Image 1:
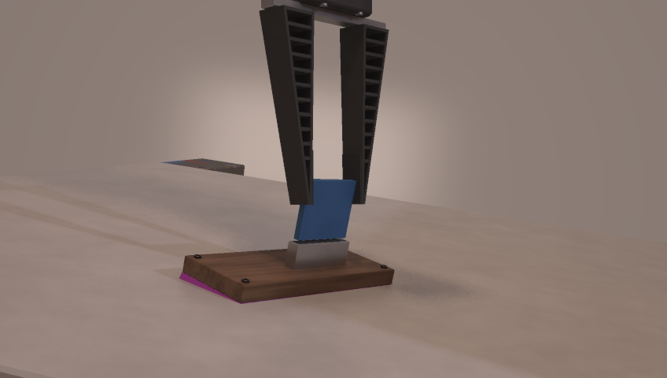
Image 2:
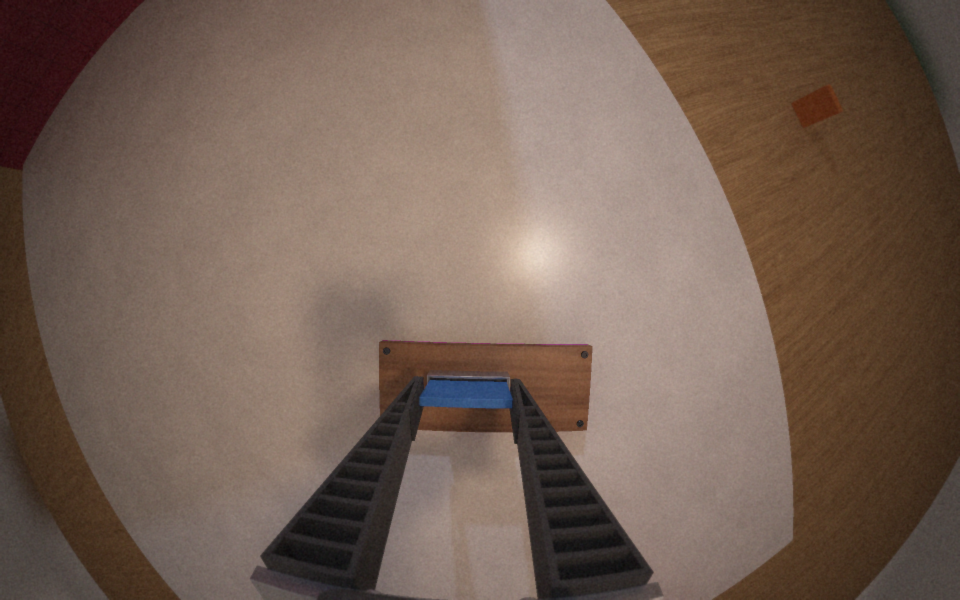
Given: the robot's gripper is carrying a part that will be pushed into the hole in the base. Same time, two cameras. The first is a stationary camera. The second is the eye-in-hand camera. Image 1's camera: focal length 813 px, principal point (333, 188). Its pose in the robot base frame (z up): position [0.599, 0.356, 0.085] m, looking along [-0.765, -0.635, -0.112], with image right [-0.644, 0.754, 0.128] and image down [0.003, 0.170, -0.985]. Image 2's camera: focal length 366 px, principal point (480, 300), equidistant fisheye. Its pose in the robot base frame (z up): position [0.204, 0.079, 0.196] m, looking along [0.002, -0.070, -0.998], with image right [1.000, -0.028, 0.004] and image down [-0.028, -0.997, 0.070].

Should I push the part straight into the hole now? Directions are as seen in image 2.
Yes. It's lined up and straight, so guide it straight in.
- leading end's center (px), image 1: (320, 238)
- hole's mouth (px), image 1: (320, 241)
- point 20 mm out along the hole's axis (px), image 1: (325, 211)
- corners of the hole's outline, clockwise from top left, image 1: (292, 241), (340, 238), (346, 240), (298, 243)
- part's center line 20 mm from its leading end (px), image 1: (325, 208)
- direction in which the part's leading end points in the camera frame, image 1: [-0.18, 0.97, 0.16]
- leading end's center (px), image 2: (468, 385)
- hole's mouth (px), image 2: (468, 383)
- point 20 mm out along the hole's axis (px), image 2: (467, 391)
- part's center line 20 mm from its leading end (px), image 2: (466, 393)
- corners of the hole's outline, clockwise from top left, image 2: (429, 377), (507, 379), (506, 388), (429, 387)
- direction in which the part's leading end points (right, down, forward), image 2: [0.00, 0.01, 1.00]
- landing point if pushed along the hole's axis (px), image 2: (468, 384)
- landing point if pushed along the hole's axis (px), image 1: (319, 240)
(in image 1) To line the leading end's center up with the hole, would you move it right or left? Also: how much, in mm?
right, 0.3 mm
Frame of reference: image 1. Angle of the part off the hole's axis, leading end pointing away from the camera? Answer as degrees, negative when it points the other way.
0
